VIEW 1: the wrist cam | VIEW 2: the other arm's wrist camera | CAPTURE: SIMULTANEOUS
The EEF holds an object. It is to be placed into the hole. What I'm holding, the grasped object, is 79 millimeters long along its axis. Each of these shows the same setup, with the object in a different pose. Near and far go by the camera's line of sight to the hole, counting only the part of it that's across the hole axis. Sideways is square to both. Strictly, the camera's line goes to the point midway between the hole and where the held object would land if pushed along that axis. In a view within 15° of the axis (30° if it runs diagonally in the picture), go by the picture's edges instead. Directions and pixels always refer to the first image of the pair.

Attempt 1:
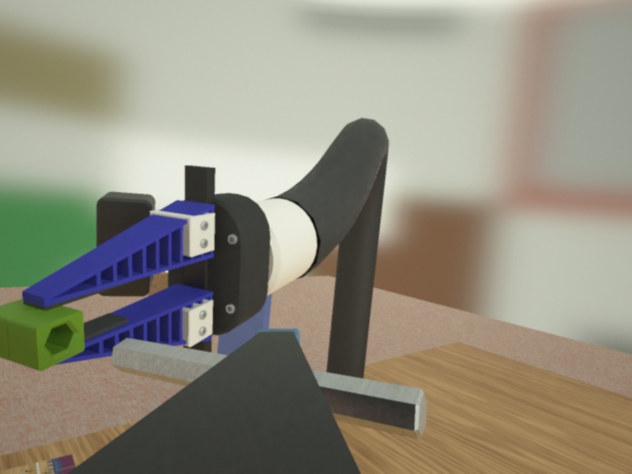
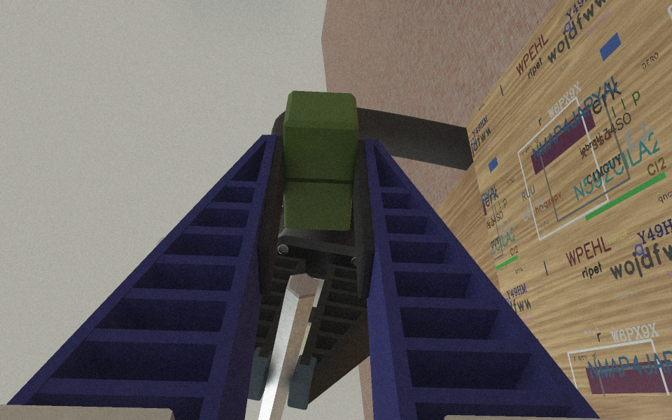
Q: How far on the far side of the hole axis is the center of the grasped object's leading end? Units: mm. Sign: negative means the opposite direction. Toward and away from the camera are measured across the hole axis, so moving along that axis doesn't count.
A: -3.9
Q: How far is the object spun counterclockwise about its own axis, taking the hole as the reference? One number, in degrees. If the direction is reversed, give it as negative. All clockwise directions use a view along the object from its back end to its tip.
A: +9.6
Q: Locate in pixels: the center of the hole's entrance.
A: (61, 339)
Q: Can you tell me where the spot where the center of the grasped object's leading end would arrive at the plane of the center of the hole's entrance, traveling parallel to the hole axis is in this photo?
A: (53, 333)

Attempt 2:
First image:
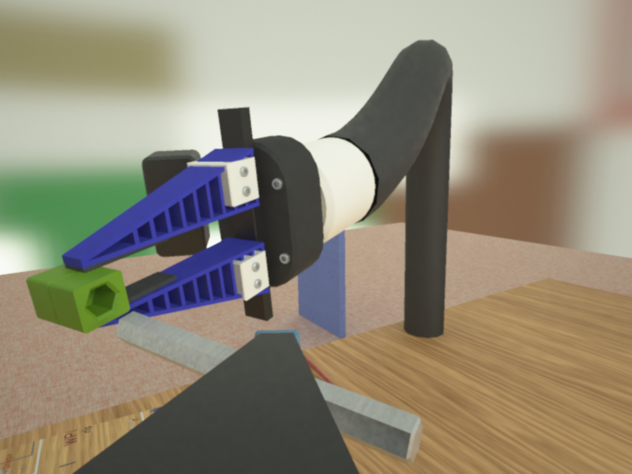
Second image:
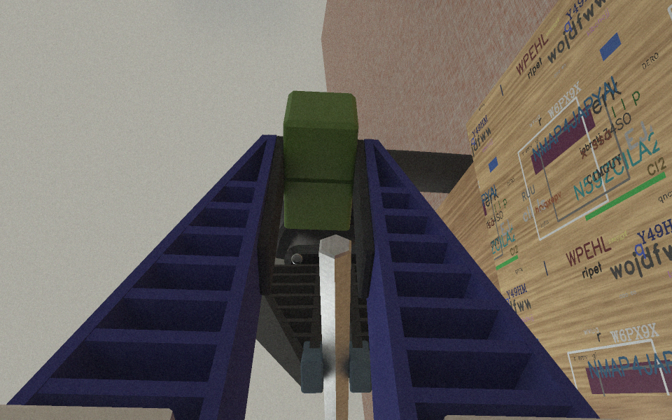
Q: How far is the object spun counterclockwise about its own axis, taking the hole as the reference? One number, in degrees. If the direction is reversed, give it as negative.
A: +2.8
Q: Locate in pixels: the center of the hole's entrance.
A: (103, 301)
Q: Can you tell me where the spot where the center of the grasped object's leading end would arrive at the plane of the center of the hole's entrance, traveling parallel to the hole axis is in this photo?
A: (100, 318)
